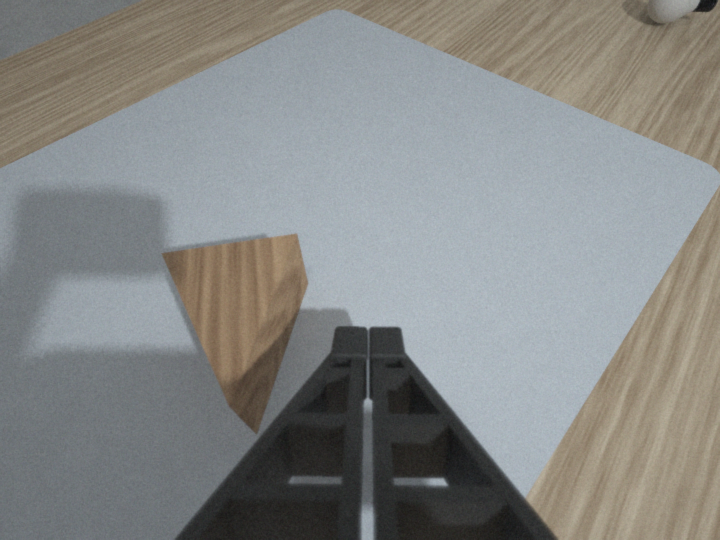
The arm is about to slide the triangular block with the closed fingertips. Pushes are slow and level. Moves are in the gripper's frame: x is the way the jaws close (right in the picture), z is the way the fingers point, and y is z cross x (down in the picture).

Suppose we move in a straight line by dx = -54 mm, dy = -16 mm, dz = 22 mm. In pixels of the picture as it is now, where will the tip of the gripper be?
(210, 270)

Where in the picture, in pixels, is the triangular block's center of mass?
(242, 313)

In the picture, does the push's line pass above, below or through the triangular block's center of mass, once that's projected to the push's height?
Above it

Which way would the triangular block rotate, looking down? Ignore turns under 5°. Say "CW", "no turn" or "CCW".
CCW
